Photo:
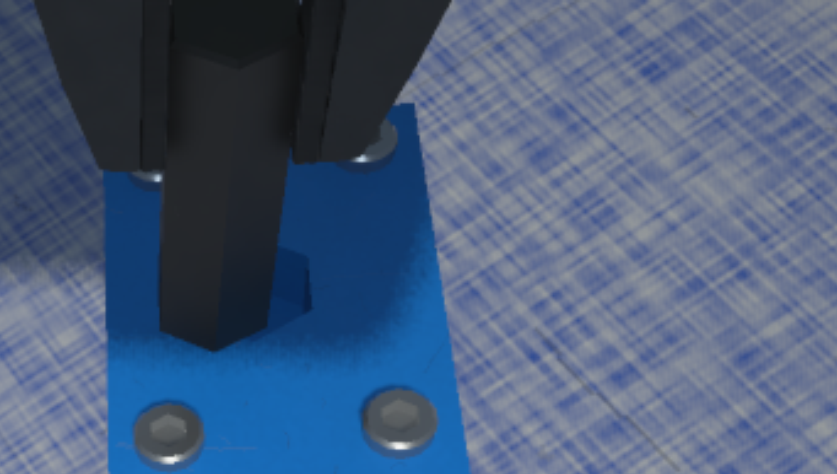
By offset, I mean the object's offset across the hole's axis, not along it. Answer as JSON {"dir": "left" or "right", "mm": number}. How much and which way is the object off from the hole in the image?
{"dir": "left", "mm": 3.5}

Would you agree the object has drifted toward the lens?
Yes

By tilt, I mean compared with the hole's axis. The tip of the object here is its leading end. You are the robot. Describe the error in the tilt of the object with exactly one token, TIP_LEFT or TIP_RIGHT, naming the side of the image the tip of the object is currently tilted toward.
TIP_LEFT

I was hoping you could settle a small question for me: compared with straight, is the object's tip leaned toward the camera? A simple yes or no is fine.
Yes

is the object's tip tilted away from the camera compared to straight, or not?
no

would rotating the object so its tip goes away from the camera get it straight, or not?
yes
